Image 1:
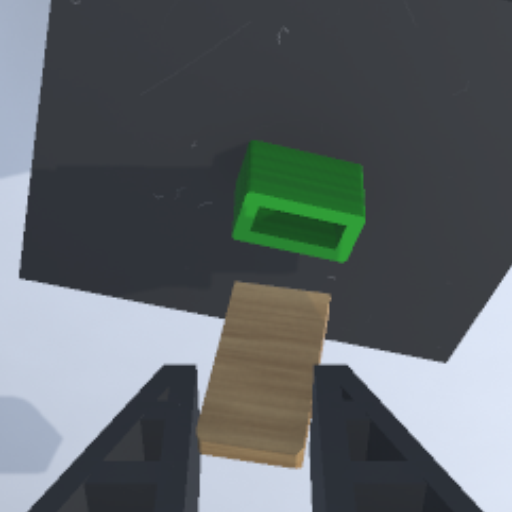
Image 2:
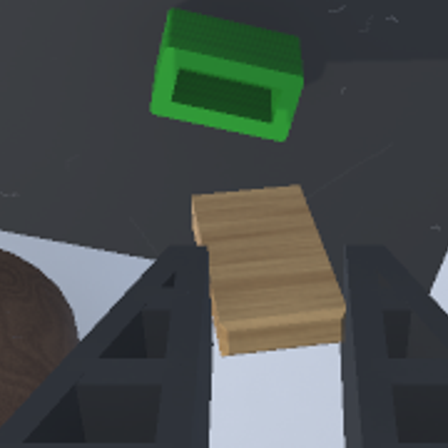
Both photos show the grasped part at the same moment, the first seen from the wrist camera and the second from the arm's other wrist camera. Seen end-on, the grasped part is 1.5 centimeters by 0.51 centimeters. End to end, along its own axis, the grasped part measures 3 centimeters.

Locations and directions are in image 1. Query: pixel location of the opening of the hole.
(298, 228)

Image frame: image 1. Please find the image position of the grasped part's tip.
(282, 294)

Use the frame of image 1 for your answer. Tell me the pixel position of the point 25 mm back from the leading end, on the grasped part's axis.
(254, 425)

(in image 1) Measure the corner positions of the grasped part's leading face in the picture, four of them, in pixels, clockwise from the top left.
(241, 281), (325, 293), (324, 307), (241, 296)

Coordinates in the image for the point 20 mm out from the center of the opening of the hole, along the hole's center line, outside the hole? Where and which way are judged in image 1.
(297, 312)

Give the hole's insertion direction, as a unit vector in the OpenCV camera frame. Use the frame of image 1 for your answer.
[0.03, -0.75, 0.66]

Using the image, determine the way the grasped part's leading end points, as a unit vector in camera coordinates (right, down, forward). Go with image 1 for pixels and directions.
[0.18, -0.76, 0.63]

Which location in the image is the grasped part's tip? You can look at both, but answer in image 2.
(245, 203)

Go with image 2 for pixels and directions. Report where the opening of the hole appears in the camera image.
(226, 95)

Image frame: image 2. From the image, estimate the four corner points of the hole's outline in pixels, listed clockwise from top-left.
(179, 66), (283, 89), (272, 123), (170, 101)

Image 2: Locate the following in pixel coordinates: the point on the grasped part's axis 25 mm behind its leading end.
(277, 311)

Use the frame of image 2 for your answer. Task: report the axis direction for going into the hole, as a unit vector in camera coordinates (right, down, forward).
[-0.03, -0.54, 0.84]

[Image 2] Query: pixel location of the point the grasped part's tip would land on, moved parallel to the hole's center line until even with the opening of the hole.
(244, 127)

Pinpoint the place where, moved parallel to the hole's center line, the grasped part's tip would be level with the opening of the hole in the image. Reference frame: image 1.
(284, 204)

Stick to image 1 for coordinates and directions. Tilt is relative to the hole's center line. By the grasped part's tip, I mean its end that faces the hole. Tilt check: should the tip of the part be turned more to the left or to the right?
left

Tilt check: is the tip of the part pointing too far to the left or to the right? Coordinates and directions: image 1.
right

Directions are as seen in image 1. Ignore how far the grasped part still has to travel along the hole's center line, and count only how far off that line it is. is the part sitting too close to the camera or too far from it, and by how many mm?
too close to the camera, 5.6 mm

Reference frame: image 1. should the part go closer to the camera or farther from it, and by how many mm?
farther from the camera, 5.6 mm

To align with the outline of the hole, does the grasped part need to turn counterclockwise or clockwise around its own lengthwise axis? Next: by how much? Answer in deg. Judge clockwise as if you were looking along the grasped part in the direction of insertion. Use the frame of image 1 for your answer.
clockwise, 15.0°

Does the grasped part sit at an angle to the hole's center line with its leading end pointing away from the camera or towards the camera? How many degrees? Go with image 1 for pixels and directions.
towards, 1.4°
